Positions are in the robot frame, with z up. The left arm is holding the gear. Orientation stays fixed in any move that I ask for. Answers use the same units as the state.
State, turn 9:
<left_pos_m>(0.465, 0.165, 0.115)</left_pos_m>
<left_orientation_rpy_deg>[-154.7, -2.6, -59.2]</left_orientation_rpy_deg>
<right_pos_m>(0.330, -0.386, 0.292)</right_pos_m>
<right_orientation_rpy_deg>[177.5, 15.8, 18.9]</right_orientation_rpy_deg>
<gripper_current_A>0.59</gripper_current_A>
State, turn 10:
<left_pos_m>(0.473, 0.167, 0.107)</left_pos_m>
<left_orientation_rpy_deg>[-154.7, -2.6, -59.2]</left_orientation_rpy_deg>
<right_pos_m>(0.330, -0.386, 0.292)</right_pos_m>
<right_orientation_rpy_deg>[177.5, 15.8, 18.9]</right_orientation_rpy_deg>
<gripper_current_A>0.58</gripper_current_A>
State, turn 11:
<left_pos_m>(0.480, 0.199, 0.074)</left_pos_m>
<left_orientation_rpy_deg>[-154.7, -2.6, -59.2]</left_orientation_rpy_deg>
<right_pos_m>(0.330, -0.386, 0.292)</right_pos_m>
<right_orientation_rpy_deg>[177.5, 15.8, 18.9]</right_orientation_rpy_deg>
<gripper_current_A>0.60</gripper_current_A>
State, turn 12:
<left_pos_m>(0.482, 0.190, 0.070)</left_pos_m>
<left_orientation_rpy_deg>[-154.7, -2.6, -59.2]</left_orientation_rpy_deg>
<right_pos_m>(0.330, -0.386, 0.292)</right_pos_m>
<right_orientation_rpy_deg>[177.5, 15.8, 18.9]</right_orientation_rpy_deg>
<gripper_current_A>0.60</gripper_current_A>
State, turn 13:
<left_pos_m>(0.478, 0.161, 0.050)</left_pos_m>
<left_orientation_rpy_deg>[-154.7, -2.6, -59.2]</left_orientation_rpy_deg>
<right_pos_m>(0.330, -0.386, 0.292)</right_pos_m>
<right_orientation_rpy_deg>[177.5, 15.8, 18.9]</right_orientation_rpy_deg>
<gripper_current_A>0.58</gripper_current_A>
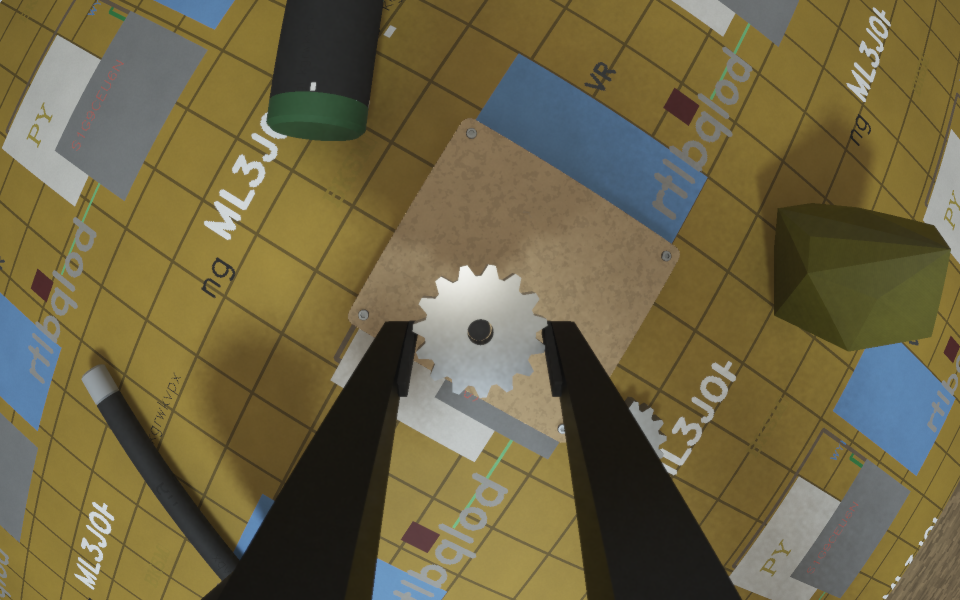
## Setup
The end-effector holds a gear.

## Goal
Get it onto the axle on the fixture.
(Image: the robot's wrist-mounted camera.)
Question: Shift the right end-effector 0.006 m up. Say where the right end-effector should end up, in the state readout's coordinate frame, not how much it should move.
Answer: (0.330, -0.386, 0.298)

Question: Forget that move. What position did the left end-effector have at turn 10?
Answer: (0.473, 0.167, 0.107)
